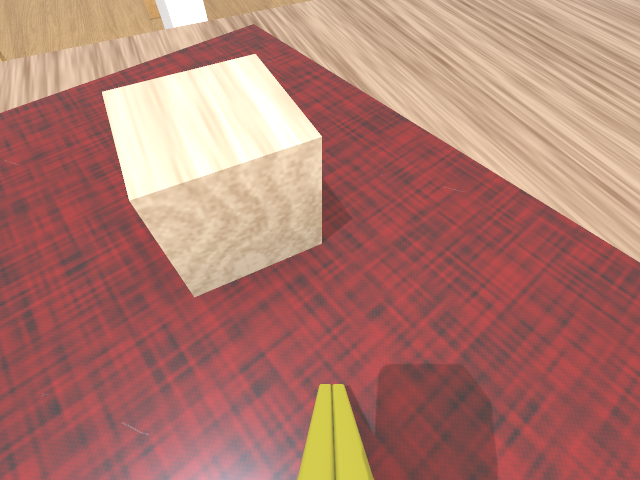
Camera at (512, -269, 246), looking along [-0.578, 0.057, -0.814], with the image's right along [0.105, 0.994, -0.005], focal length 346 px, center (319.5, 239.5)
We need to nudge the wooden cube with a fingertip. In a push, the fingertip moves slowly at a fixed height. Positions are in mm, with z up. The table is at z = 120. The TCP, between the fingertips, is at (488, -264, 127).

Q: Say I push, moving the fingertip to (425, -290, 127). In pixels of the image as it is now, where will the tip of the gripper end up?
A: (251, 241)

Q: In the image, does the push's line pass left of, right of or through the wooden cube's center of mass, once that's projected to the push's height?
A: Through it

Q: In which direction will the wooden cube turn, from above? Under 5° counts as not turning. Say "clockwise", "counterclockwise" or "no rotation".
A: no rotation

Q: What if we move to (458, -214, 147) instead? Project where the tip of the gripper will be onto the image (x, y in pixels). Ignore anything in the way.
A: (472, 267)
